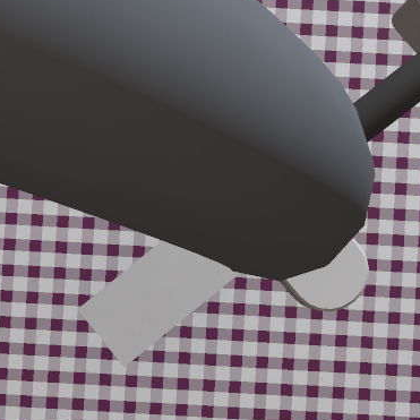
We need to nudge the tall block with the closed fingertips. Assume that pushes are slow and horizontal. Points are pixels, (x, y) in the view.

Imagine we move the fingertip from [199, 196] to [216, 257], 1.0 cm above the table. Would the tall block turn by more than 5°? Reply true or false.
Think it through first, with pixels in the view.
In the view, it goes mostly down.
The center of mass is at [160, 290].
The push's line passes right of the center of mass.
Pushing down, right of the center of mass, turns it clockwise.
Answer: true
